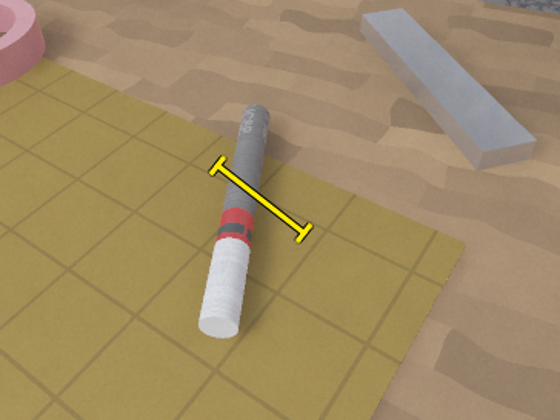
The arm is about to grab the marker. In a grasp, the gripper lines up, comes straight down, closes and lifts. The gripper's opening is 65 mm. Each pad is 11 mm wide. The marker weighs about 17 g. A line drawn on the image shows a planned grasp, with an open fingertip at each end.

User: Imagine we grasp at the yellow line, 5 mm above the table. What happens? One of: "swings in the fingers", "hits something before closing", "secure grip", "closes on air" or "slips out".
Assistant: secure grip
